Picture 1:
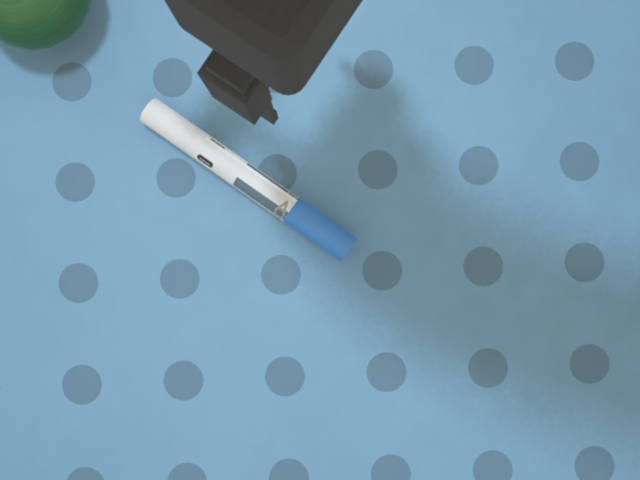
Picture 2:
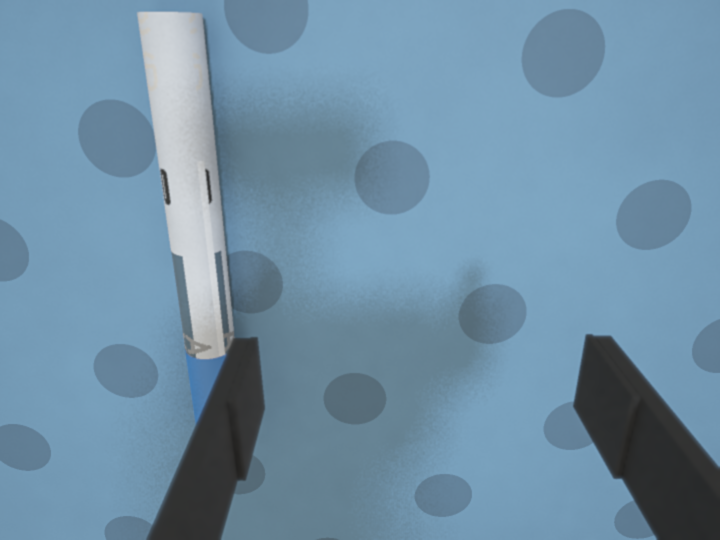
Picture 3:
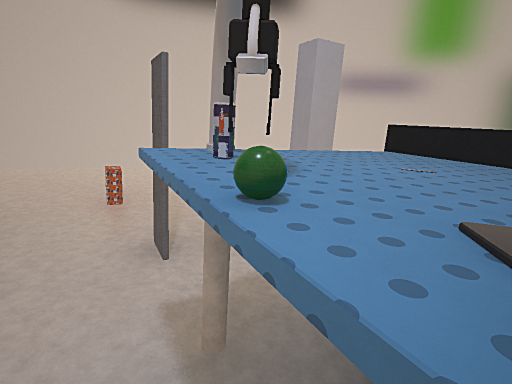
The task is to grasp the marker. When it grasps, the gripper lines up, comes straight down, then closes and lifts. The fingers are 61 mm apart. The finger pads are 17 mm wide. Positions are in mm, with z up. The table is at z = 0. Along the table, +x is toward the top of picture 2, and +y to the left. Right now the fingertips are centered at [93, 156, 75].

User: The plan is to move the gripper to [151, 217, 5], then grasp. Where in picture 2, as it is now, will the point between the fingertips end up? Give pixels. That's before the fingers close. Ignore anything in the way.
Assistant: [179, 42]

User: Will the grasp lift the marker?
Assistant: Yes.

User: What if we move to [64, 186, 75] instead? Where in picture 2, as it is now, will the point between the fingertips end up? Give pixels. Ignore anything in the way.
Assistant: [276, 485]

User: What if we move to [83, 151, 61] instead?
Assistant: [436, 375]

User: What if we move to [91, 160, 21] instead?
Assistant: [387, 269]

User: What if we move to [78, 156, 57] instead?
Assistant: [409, 385]

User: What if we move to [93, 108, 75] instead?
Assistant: [673, 373]

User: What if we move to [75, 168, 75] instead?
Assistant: [361, 444]

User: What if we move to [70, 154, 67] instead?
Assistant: [420, 442]

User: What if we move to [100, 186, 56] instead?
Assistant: [278, 296]
